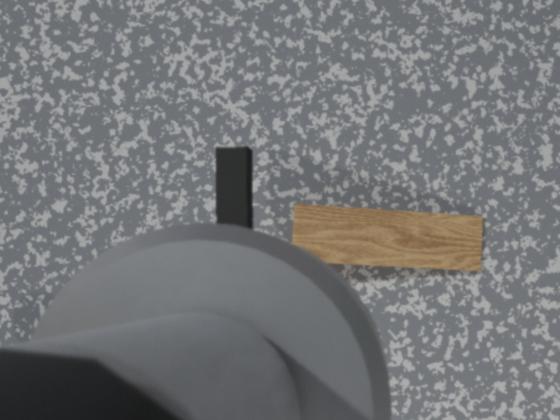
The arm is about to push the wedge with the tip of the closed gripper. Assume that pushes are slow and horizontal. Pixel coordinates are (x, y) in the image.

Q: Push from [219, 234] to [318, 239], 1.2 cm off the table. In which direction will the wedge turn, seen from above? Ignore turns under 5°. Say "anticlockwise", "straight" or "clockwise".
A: straight
